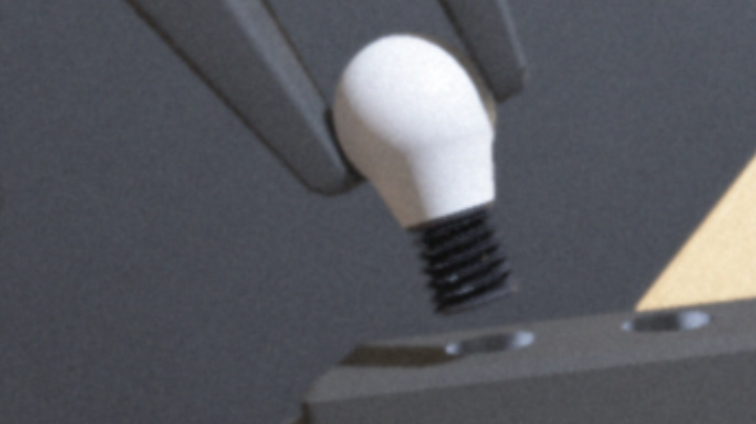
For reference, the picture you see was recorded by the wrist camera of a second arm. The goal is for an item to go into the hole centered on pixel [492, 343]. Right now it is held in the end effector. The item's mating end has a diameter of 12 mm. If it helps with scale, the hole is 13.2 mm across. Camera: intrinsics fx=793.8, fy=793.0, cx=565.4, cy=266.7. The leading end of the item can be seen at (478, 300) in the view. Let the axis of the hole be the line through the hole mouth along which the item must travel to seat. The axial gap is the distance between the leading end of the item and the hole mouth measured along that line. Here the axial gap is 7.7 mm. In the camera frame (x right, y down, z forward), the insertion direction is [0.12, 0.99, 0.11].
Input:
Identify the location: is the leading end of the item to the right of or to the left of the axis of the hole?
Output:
Left

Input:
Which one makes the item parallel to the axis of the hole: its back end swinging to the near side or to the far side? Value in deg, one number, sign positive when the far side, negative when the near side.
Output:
+1

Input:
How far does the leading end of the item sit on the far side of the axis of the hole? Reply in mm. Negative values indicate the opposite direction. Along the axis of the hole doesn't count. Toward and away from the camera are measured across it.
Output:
-10.1

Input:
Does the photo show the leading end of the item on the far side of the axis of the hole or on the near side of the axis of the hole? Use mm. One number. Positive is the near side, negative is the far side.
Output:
+10.1

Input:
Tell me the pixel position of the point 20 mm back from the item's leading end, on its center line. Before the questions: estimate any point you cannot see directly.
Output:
(428, 152)

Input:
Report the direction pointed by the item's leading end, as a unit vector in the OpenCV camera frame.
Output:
[0.30, 0.94, 0.14]

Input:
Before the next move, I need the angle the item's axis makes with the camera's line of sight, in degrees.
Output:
82

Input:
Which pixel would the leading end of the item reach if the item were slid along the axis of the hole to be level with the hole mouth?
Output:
(485, 358)

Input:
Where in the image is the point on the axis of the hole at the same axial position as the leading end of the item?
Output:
(485, 290)

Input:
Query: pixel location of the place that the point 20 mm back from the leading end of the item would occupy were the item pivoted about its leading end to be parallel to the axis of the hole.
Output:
(457, 146)
